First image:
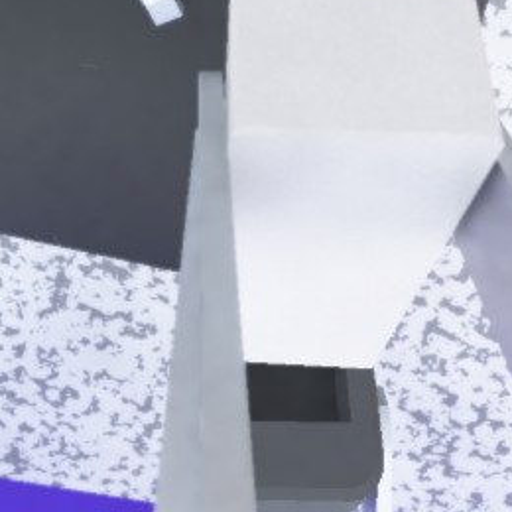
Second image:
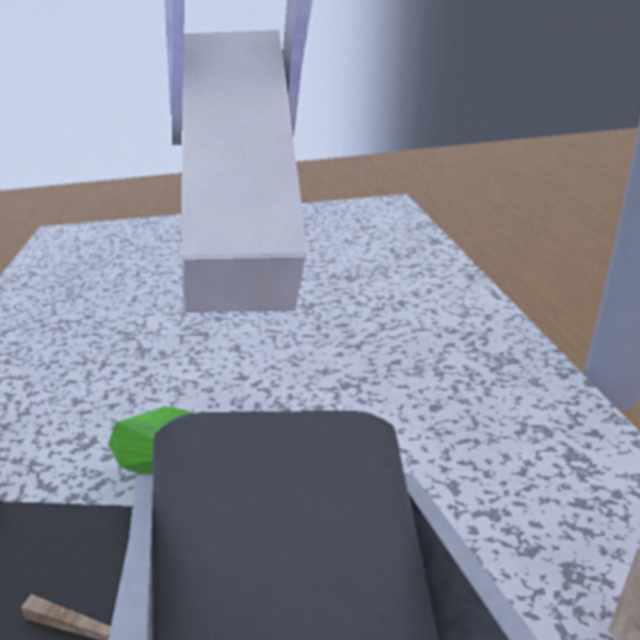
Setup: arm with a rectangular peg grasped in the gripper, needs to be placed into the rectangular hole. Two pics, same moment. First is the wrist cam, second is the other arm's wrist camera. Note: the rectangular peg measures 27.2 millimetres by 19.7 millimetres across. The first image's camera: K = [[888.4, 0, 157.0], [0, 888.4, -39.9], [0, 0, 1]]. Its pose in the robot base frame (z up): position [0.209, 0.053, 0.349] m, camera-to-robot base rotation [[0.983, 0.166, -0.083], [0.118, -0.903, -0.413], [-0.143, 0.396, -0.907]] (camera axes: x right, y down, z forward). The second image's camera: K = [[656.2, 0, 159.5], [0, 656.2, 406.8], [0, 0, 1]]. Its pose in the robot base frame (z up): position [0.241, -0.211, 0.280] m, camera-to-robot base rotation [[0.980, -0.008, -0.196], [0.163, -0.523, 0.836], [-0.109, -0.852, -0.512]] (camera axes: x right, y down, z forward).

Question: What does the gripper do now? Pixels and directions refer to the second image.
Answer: Twist the rectangular peg 2.0 degrees counterclockwise, as seen from its rear end. Then push it straight in.

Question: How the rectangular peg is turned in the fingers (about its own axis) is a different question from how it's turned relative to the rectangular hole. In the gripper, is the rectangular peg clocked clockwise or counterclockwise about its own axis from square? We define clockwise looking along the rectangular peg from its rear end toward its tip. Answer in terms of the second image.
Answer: Clockwise

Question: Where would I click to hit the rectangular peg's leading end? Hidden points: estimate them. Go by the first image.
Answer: [290, 307]

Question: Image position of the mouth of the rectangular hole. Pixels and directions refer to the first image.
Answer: [279, 367]

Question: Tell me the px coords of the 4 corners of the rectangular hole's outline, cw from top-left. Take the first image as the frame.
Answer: [213, 315], [341, 317], [351, 422], [214, 420]

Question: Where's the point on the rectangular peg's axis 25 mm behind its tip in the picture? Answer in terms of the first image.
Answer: [303, 258]

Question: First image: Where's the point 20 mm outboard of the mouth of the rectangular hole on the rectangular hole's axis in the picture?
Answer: [284, 343]

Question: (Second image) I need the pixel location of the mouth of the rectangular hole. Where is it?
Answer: [258, 468]

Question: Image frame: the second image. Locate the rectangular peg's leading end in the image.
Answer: [241, 286]

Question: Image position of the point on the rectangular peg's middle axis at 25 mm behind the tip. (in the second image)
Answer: [237, 209]

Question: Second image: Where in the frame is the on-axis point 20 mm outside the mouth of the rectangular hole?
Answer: [250, 381]

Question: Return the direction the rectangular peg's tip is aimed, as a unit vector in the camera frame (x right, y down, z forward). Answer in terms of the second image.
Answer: [-0.02, 0.86, -0.51]

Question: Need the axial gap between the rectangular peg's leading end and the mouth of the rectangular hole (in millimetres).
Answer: 45.6 mm

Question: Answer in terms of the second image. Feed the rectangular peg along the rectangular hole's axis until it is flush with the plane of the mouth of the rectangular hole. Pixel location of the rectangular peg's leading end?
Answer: [256, 468]

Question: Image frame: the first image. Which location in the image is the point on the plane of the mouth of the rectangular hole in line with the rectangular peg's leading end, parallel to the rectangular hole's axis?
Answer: [278, 367]
